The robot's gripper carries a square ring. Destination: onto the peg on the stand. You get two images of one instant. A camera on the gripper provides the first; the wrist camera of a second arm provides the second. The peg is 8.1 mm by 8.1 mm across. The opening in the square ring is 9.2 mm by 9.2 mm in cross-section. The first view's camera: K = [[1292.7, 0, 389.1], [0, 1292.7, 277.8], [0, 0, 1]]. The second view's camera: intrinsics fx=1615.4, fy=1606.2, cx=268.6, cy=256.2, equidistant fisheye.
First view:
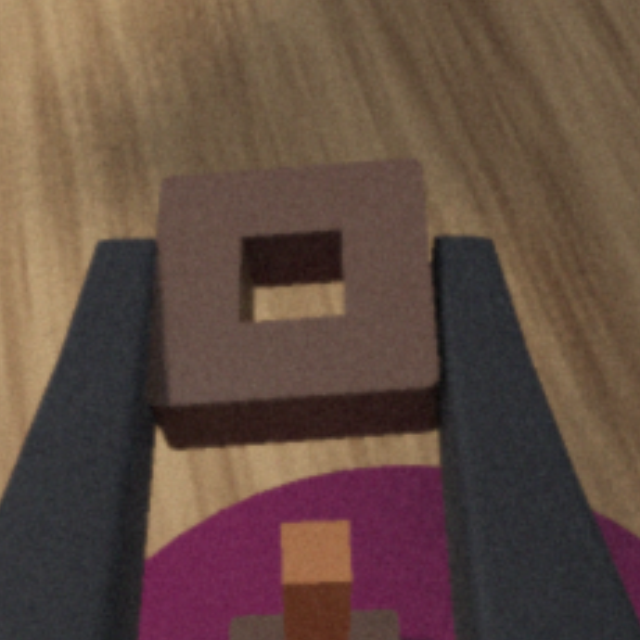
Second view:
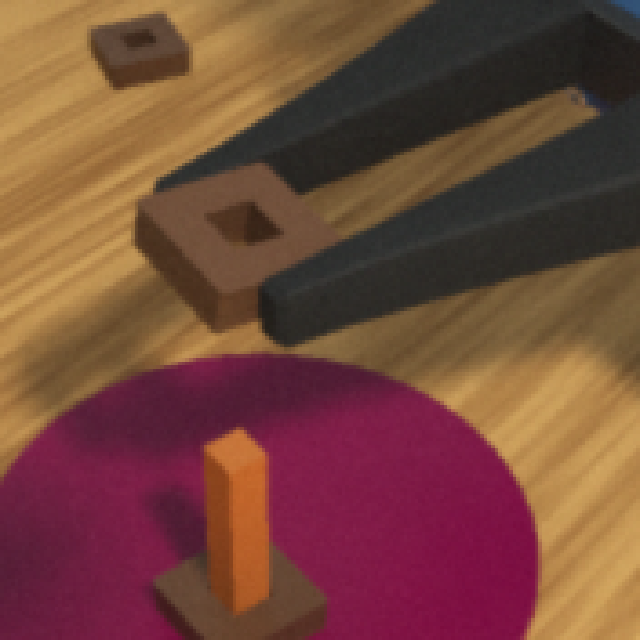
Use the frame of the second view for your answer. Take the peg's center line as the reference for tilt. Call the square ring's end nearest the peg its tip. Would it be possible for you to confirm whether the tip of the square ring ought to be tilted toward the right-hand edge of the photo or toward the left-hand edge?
It ought to be tilted toward the right-hand edge.

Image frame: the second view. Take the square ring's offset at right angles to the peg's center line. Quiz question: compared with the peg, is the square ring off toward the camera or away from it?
Toward it

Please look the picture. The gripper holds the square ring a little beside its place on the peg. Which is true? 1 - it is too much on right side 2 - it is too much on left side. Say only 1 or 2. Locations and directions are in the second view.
1

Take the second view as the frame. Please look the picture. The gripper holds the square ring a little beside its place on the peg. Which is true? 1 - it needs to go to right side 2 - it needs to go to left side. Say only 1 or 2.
2

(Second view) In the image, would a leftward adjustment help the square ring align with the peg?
Yes
